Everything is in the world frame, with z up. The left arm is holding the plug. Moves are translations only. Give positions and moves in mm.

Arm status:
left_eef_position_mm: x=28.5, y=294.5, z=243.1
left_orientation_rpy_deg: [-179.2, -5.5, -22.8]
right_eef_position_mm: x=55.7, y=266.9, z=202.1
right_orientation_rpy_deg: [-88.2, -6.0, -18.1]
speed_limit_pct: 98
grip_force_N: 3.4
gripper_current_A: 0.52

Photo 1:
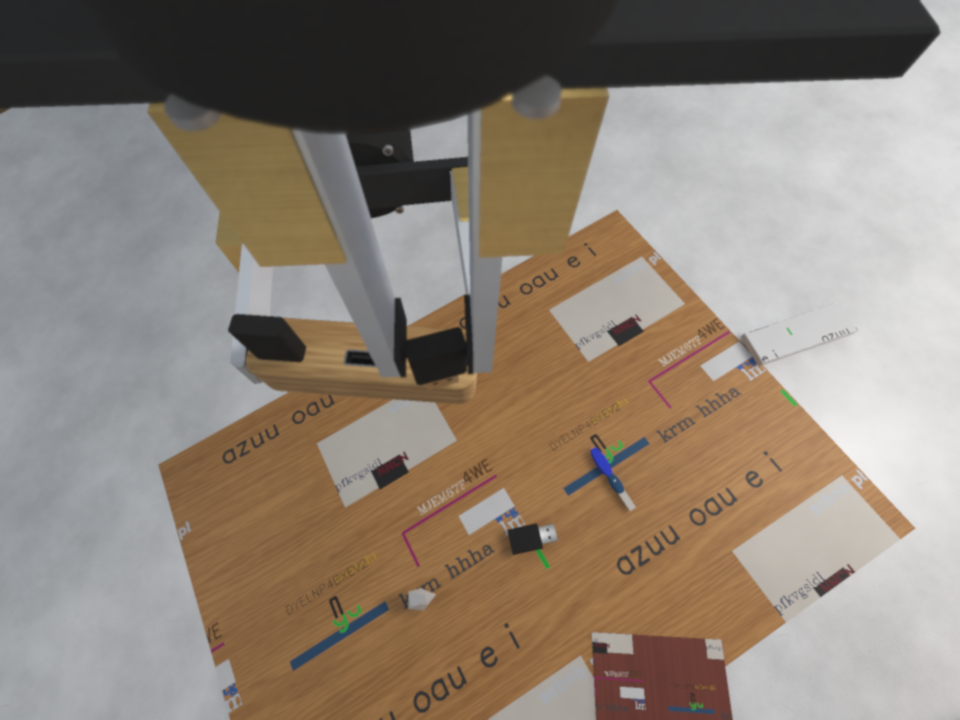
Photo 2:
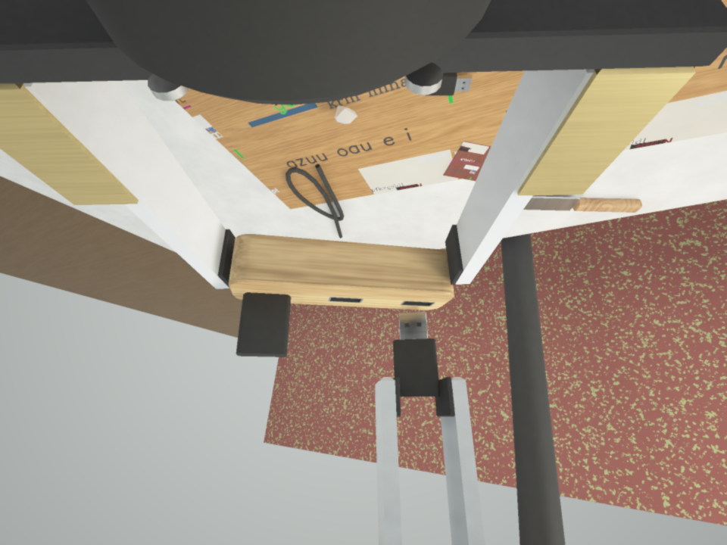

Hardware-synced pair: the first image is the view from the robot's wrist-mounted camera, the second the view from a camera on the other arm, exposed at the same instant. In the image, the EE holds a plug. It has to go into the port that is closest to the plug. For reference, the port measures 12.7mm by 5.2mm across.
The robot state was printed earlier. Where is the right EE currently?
x=55.7, y=266.9, z=202.1
